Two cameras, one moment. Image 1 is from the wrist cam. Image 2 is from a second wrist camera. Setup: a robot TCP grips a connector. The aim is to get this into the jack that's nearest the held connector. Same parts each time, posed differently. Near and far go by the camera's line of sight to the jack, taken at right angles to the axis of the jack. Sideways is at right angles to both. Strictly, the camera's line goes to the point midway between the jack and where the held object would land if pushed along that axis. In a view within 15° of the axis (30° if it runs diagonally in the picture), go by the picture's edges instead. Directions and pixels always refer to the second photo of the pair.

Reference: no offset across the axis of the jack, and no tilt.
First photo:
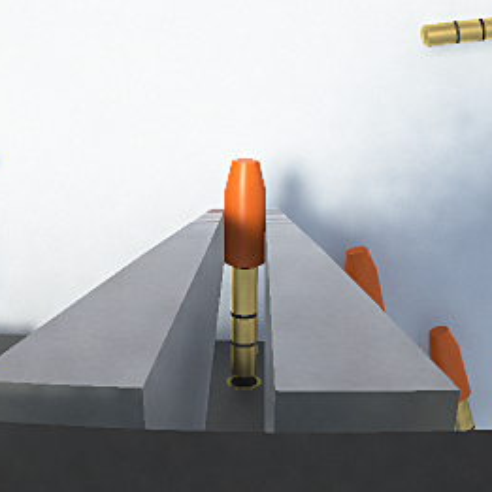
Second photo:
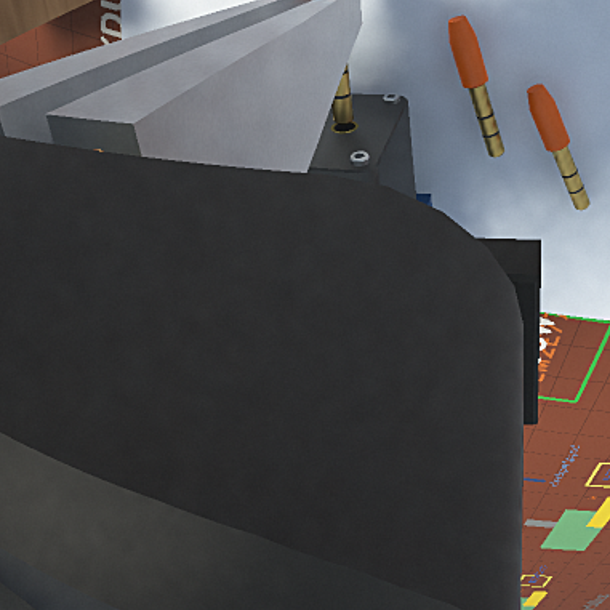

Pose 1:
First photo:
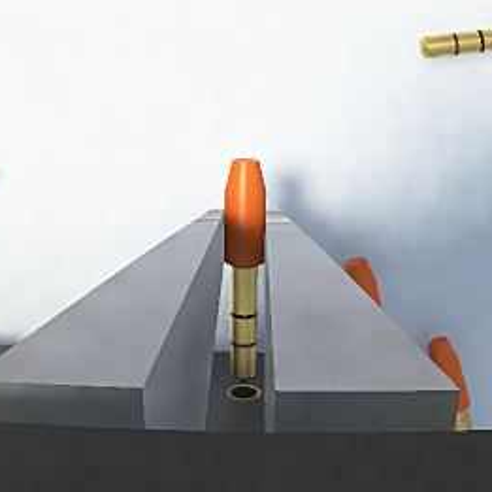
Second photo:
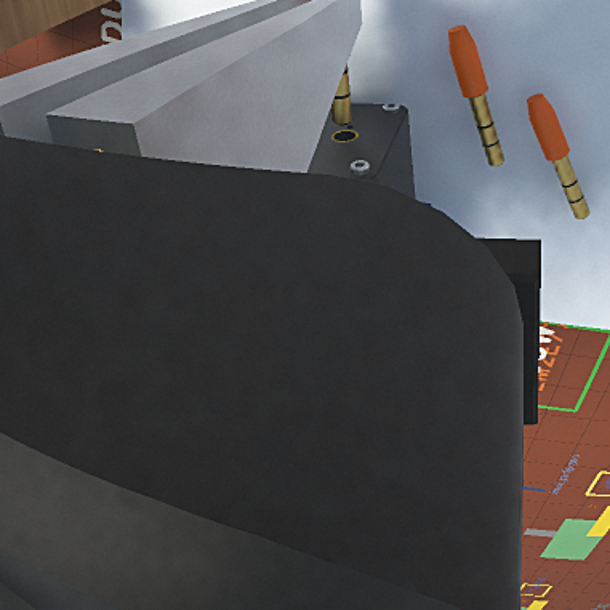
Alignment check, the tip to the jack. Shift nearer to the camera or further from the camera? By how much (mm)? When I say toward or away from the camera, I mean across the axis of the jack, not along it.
0 mm

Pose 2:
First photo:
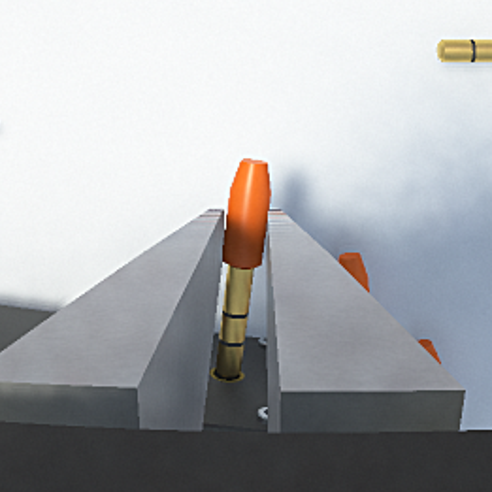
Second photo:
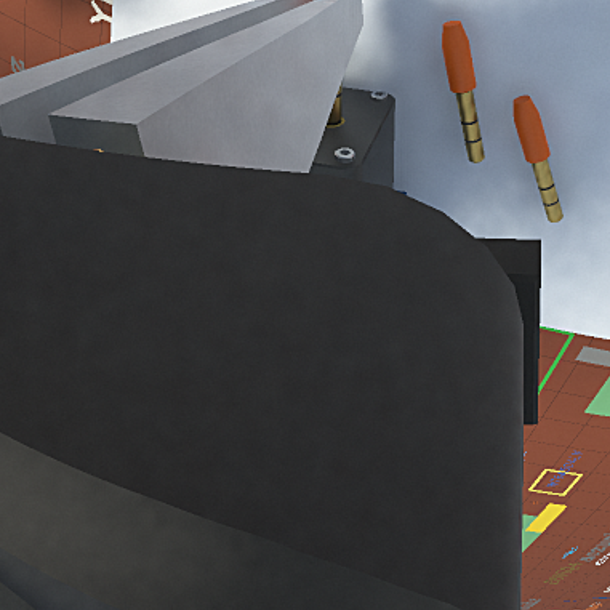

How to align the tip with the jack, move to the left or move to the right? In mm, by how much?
0 mm

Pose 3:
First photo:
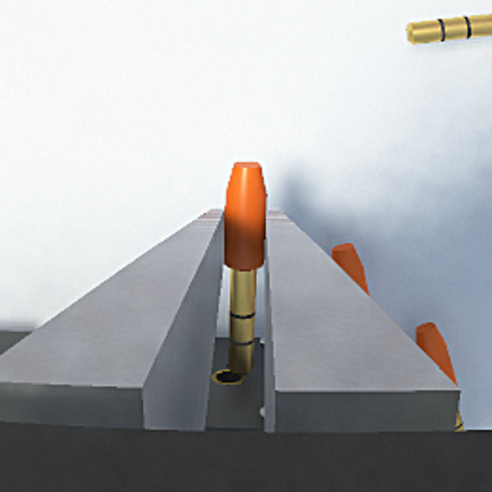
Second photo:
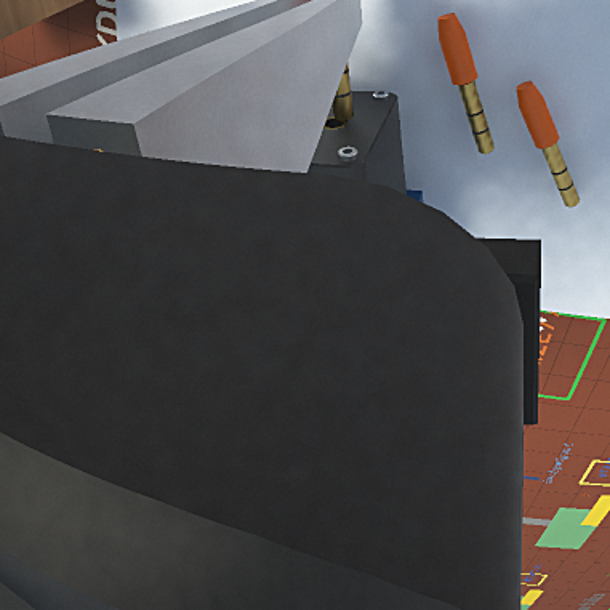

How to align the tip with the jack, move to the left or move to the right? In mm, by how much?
3 mm left

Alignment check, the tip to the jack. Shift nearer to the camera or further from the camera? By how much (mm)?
1 mm nearer
